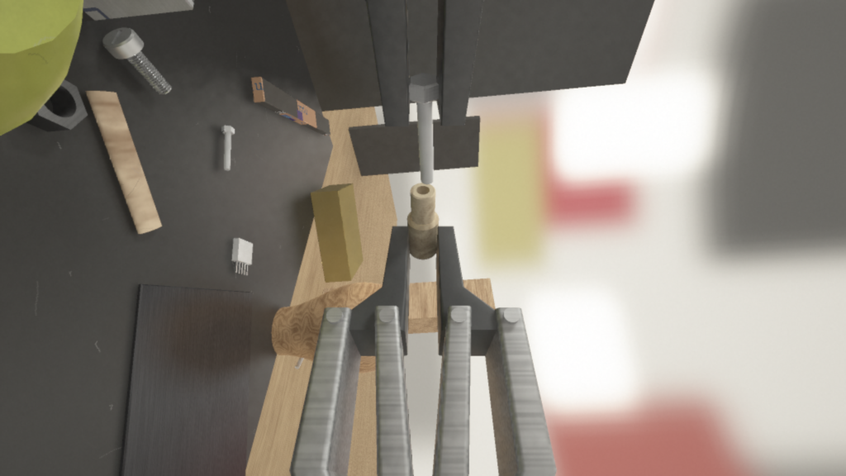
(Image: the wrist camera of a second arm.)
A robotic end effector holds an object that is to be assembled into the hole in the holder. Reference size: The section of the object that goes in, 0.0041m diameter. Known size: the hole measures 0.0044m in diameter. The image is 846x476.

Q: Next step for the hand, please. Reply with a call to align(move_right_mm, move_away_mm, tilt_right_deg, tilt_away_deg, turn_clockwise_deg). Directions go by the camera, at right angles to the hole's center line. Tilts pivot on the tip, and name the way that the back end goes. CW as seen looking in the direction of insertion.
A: align(-1.4, 0.4, 2, 1, 0)
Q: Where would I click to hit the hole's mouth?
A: (423, 190)
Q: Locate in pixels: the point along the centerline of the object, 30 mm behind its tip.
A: (423, 89)
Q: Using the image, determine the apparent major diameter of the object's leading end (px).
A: 10 px
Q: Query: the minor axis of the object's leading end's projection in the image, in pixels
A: 7 px
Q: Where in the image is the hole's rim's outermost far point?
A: (423, 185)
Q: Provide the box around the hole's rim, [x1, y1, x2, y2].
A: [416, 185, 429, 194]
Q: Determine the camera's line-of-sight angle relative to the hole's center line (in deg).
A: 49.2°
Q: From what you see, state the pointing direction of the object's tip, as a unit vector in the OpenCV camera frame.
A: [0.04, 0.65, 0.76]
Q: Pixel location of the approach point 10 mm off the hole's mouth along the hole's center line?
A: (423, 165)
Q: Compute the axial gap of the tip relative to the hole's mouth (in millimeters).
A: 4.1 mm
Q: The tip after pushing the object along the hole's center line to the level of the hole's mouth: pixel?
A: (427, 190)
